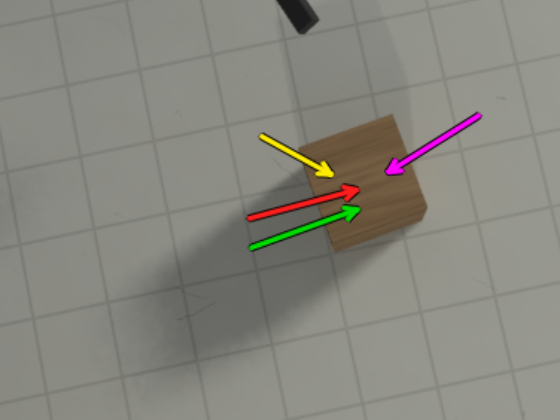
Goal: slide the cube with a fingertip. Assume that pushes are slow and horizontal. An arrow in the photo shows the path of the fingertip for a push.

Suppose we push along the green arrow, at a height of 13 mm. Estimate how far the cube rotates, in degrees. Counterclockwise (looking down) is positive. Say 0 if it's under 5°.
15
